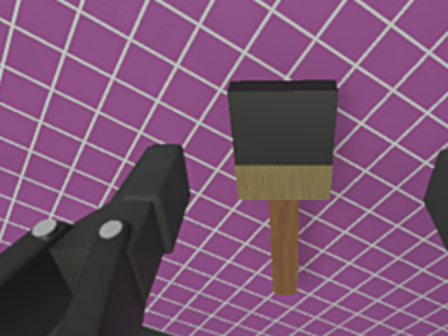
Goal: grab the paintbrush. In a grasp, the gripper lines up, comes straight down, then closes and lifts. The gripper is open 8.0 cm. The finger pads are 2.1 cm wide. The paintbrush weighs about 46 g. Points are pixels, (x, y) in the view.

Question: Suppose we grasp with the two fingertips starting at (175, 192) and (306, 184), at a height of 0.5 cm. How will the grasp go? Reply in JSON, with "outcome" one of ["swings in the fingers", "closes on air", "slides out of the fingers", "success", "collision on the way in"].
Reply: {"outcome": "collision on the way in"}
